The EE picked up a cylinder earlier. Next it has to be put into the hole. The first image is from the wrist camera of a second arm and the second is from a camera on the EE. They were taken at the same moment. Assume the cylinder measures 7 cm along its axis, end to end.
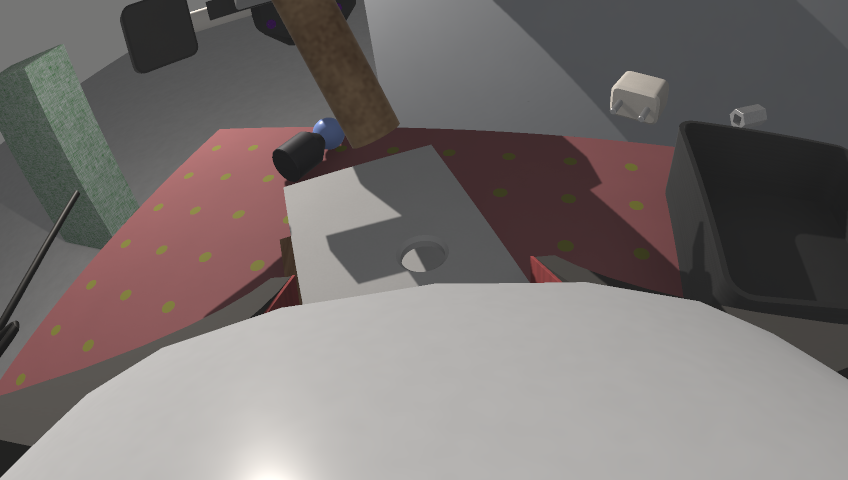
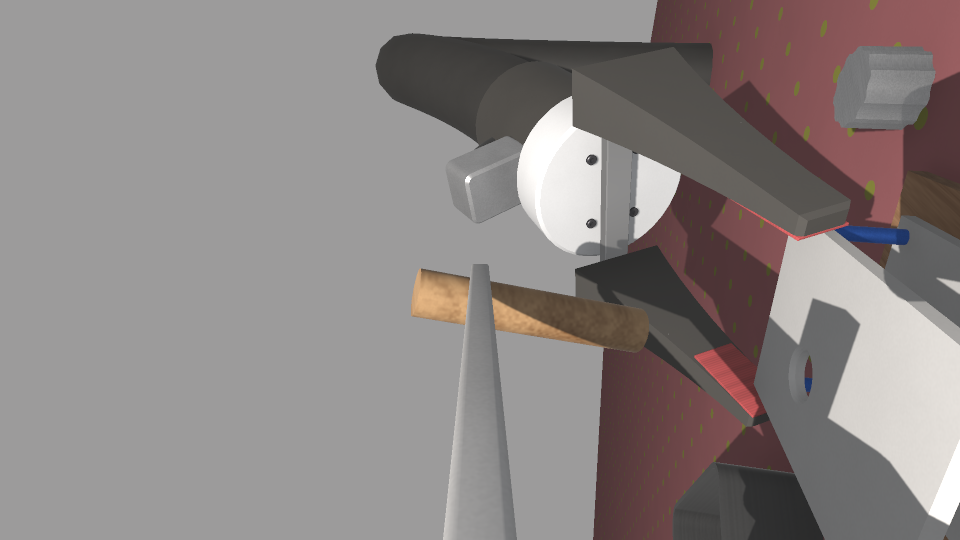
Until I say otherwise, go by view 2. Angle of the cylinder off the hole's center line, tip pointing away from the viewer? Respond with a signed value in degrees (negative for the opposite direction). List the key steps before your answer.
If it were straight, the cylinder would be seen about 84° from end-on
It's seen about 60° from end-on
Its back end leans 84 - 60 = 24° toward the viewer, so its tip points away from the viewer
Final answer: +24

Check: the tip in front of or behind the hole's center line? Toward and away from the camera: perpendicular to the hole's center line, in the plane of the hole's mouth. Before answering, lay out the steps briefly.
View 2: tip at [636, 330], hole at [799, 374]
View 1: tip at [375, 135], hole at [422, 252]
Let g be the gap along the axis, d the offset away from view 2's camera, and s the offset downward in view 2
s ≈ -8.2 mm
In view 2 it looks 44.4 mm out along the axis: 0.94 g + 0.35 d + 0.01 s = 44.4
In view 1 it looks 31.8 mm out along the axis: 0.73 g - 0.52 d + 0.44 s = 31.8
Solving: g = 47.7 mm, d = -1.1 mm
Final answer: In front

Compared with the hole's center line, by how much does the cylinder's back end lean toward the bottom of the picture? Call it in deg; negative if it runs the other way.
-3

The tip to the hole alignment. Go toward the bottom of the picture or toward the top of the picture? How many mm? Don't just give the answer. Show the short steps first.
Tip at [636, 330], hole at [799, 374]
Gap along the axis ≈ 47.8 mm
Pushed straight in, it lands at [802, 347]
Its miss has a component of 27.9 px toward the top of the picture
Scale that way ≈ 3.39 px/mm
Offset = 27.9 / 3.39 = 8.2 mm
Final answer: Down, 8.2 mm
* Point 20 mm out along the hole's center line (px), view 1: [414, 204]
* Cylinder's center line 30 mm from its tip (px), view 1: [321, 33]
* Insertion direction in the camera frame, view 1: [0.12, 0.74, 0.67]
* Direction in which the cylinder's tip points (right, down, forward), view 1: [0.44, 0.80, 0.41]
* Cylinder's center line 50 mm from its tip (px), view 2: [484, 304]
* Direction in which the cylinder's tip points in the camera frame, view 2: [0.96, 0.18, 0.23]
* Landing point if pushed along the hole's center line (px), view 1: [402, 265]

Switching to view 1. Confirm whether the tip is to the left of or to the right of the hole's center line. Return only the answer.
Left

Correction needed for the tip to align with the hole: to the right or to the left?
Right
